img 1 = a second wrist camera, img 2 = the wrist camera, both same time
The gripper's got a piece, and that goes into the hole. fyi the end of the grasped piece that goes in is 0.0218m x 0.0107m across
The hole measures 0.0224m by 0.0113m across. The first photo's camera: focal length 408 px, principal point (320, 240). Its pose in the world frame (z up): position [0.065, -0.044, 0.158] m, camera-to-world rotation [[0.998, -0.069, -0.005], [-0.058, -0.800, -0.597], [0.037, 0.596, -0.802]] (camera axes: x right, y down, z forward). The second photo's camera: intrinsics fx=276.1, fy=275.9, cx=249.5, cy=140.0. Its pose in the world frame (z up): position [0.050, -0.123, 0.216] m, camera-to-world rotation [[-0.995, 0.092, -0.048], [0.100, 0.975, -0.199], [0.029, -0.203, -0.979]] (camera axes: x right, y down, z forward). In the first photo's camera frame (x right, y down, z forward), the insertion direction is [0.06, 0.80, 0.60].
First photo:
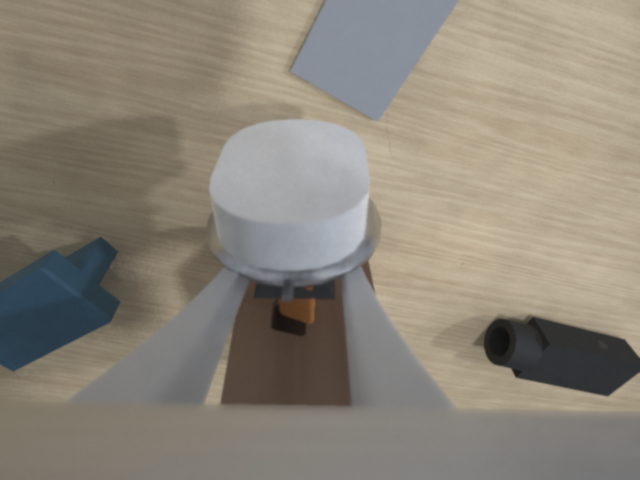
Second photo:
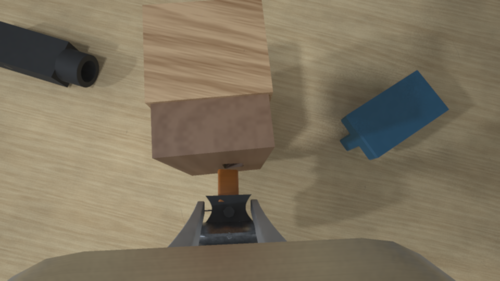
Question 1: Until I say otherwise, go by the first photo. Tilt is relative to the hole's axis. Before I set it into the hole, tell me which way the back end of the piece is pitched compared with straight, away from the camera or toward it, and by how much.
Toward the camera by 4°

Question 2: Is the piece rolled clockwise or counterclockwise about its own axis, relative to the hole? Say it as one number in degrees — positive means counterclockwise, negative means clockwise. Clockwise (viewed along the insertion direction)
-3

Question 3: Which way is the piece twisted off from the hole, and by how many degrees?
Clockwise, 3°

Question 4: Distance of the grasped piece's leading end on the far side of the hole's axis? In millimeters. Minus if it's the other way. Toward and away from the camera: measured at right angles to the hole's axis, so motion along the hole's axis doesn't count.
1.8

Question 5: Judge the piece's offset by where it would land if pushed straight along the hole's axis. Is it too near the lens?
No

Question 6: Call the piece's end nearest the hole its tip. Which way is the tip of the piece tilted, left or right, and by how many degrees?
Left, 3 degrees

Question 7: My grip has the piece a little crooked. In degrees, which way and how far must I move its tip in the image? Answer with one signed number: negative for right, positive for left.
-3°
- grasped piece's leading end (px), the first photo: (298, 298)
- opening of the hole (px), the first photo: (288, 310)
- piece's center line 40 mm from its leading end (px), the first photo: (293, 194)
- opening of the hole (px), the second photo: (233, 165)
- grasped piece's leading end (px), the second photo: (228, 171)
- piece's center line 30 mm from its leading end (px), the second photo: (229, 228)
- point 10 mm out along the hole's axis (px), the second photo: (235, 183)
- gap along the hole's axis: 2.9 mm
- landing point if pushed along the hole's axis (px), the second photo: (227, 166)
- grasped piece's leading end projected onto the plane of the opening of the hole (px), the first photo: (298, 304)

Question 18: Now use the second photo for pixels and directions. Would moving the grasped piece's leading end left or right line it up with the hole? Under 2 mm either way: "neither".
right

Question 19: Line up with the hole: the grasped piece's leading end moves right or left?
right

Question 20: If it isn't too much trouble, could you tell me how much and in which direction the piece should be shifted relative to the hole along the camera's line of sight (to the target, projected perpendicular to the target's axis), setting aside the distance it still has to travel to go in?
2.3 mm toward the camera

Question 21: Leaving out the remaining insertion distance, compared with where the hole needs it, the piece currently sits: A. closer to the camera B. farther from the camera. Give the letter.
B
